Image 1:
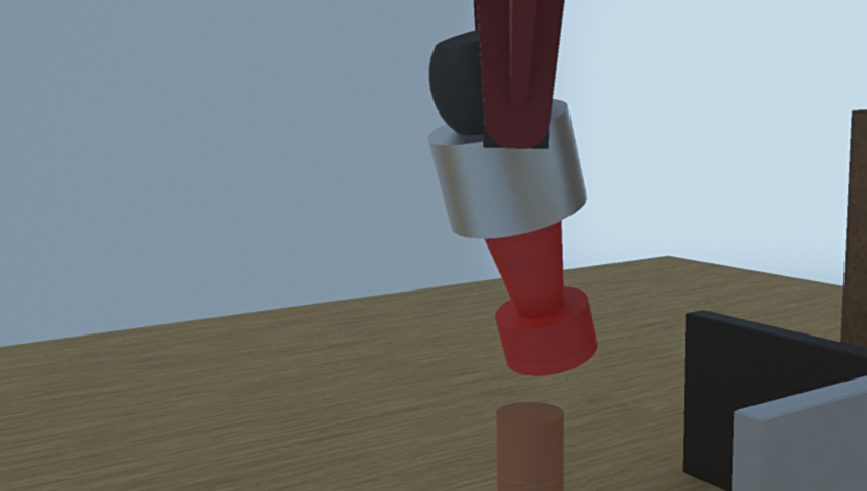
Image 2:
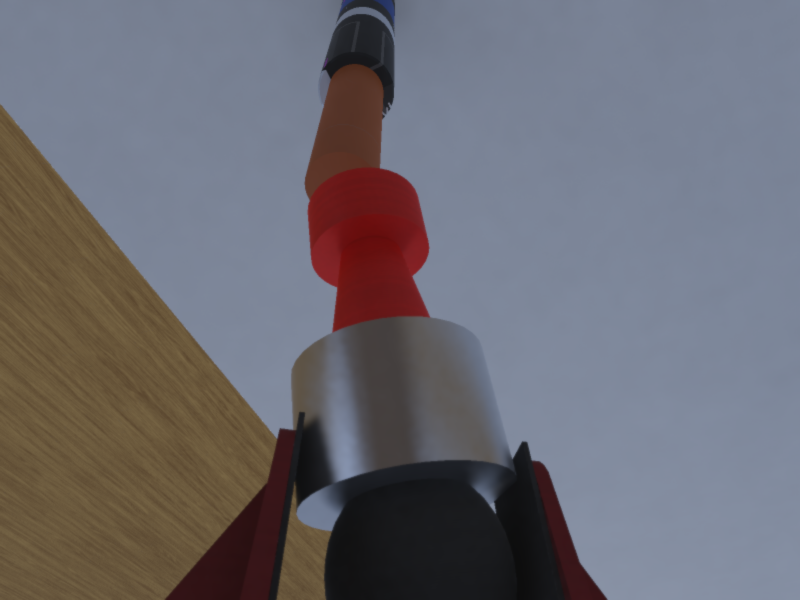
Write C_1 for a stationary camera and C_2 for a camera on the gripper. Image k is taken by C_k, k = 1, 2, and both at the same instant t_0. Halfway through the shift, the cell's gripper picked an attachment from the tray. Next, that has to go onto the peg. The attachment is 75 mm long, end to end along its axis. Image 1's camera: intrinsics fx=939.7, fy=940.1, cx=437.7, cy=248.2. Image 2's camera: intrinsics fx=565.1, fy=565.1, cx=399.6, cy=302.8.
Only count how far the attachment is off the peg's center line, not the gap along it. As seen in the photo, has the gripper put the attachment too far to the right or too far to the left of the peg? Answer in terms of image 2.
It has put it too far to the right.
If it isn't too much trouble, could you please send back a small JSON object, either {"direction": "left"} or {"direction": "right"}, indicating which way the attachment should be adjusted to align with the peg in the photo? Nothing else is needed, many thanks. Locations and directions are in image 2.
{"direction": "left"}
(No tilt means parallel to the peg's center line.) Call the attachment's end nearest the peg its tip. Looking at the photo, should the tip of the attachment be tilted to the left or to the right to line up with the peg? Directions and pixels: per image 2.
To the right.
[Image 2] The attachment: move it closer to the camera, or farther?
Farther
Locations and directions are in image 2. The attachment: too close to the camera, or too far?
Too close
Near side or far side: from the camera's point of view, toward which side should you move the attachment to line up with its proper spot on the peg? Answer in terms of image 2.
Far side
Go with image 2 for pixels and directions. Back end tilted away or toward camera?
away
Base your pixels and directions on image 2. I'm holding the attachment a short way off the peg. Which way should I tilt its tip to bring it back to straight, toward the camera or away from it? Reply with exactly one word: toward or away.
away
